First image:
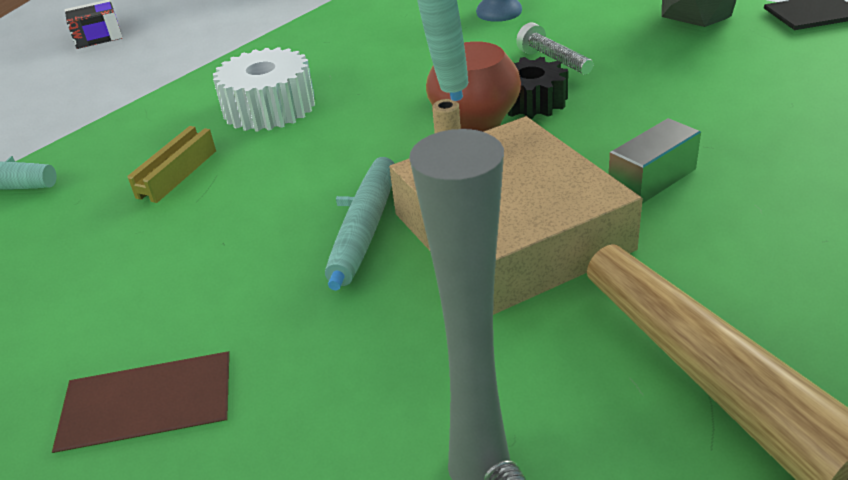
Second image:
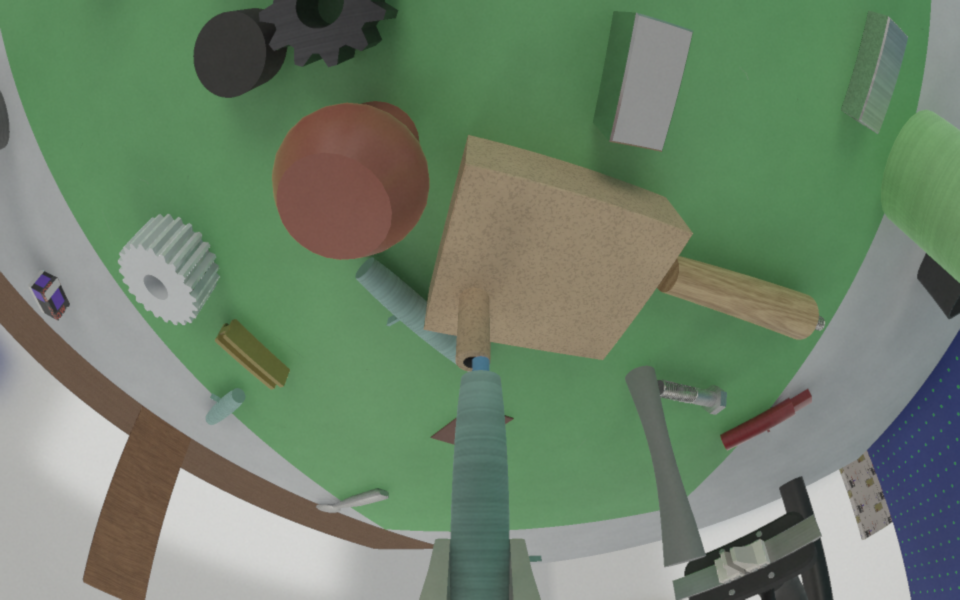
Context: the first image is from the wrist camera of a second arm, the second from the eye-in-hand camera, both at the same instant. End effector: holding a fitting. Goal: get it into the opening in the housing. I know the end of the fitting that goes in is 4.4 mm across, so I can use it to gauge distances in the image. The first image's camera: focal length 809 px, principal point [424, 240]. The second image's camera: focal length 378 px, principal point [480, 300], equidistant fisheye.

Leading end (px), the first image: [456, 97]
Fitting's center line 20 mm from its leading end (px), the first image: [446, 47]
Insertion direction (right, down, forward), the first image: [0.09, 0.79, 0.61]
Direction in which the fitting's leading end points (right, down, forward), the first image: [0.20, 0.71, 0.68]
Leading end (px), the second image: [480, 360]
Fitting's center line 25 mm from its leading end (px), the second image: [480, 455]
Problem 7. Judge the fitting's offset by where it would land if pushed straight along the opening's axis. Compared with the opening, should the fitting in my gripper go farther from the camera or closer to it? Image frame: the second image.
It should go farther from the camera.
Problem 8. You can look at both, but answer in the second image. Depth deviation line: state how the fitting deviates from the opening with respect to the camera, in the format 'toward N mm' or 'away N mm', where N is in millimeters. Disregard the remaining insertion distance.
toward 4 mm
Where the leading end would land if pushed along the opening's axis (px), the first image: [457, 102]
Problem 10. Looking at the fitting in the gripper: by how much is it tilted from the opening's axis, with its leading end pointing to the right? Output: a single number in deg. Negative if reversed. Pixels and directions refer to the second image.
0.1
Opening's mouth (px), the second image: [473, 362]
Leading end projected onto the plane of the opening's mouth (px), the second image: [480, 353]
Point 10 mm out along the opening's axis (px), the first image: [443, 79]
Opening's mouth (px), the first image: [445, 105]
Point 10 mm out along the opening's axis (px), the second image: [472, 394]
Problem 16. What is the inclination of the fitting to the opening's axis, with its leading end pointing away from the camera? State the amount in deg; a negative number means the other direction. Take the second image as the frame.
-8.5
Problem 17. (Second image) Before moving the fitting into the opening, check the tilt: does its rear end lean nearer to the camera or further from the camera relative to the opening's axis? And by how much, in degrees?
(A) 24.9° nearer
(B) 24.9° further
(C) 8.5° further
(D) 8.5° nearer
C
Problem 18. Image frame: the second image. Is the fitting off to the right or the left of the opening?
It's off to the right.
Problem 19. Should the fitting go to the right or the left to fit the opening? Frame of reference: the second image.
It should go to the left.
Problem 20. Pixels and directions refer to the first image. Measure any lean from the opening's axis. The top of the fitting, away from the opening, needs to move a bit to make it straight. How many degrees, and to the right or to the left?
6.4° to the right
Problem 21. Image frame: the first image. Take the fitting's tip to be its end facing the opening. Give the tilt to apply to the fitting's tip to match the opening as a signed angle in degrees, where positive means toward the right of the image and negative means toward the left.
-6.4°
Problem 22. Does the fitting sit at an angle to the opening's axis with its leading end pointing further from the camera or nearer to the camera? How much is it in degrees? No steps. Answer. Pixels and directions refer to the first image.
5.7° further
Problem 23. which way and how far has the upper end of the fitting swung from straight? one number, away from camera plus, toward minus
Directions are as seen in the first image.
-5.7°
